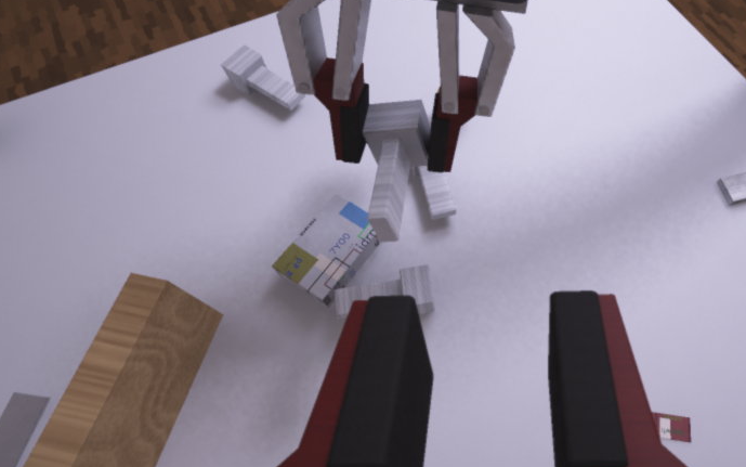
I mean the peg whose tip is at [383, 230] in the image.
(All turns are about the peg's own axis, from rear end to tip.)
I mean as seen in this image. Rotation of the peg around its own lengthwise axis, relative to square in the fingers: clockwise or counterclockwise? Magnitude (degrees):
Counterclockwise, 16 degrees
